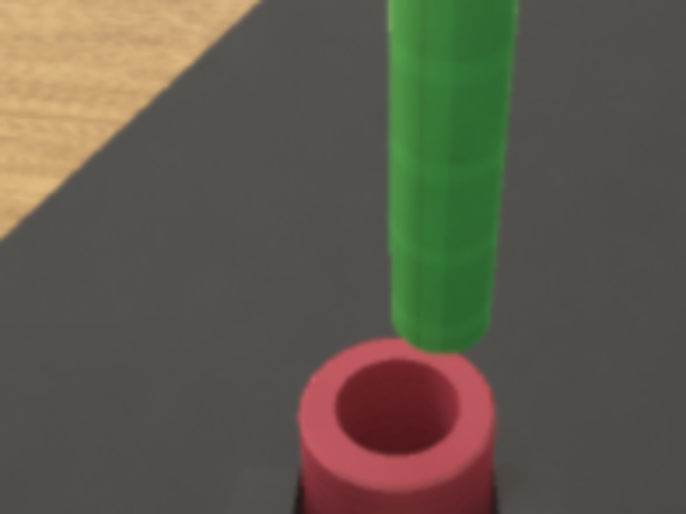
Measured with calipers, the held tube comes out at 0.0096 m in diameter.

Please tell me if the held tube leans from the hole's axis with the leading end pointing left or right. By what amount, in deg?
Left, 1°
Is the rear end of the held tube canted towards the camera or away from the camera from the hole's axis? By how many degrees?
Towards, 14°
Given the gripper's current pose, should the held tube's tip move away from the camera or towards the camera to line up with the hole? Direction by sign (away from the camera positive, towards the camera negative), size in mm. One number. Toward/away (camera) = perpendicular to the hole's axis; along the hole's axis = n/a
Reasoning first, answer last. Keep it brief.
Leading end at (440, 311), hole at (397, 404)
Gap along the axis ≈ 11.7 mm
Pushed straight in, it lands at (439, 405)
Its miss has a component of 1.0 px towards the camera
Scale that way ≈ 7.57 px/mm
Offset = 1.0 / 7.57 = 0.1 mm
Answer: 0.1
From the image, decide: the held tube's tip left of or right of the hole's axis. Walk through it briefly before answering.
Leading end at (440, 311), hole at (397, 404)
Gap along the axis ≈ 11.7 mm
Pushed straight in, it lands at (439, 405)
Its miss has a component of 42.3 px right
Scale that way ≈ 9.81 px/mm
Offset = 42.3 / 9.81 = 4.3 mm
Answer: Right
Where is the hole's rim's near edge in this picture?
(396, 456)
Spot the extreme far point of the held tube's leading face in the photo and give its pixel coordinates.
(439, 271)
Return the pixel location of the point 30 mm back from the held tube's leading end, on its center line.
(450, 71)
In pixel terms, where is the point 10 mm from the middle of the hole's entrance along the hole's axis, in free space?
(396, 324)
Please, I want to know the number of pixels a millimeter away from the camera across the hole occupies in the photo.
7.6
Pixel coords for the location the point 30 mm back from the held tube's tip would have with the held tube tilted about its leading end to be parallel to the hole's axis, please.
(443, 26)
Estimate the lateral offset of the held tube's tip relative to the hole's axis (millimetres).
4.3 mm
